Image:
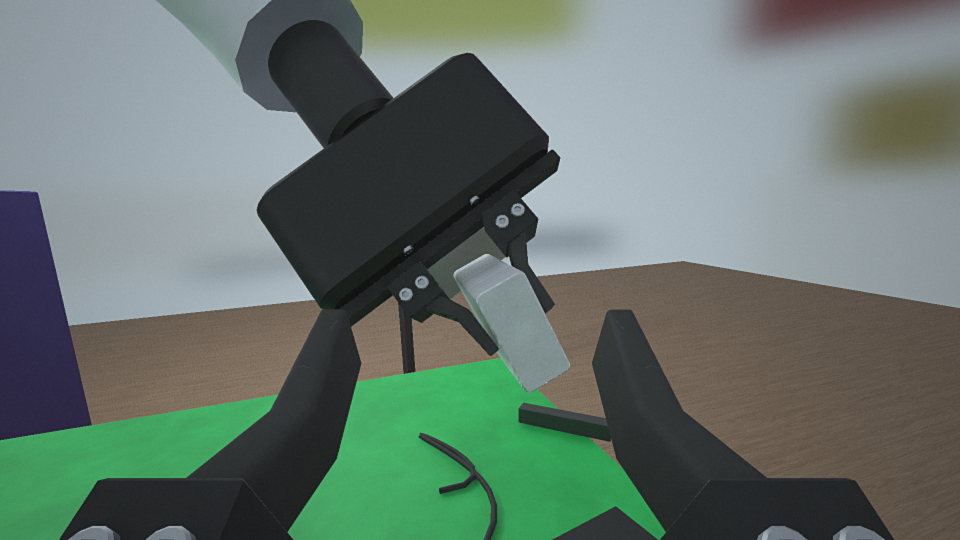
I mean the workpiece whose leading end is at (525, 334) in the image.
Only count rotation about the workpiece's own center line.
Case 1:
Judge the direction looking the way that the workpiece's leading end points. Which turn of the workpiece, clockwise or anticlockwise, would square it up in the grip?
Clockwise
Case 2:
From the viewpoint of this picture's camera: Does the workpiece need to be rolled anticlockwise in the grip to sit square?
Yes
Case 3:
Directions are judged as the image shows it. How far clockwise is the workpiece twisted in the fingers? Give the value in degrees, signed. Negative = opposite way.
7.9
